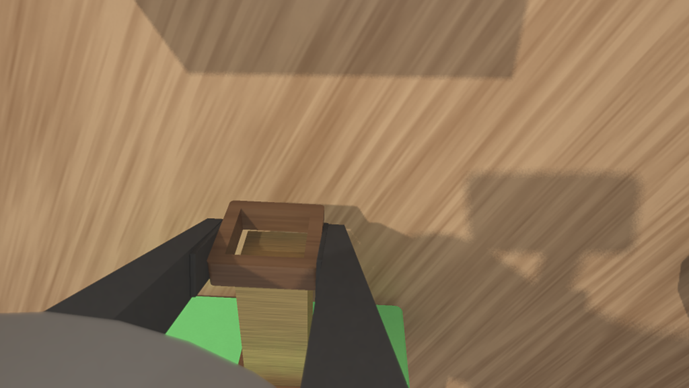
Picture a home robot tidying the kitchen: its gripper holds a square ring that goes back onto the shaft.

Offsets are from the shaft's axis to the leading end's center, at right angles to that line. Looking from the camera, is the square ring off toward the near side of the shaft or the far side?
Near side

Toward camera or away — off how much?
1.4 mm toward the camera.

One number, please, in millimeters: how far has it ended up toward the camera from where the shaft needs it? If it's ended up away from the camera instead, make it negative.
+1.4 mm

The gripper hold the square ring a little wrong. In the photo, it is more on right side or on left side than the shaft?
Left side

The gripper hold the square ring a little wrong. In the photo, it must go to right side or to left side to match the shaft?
Right side
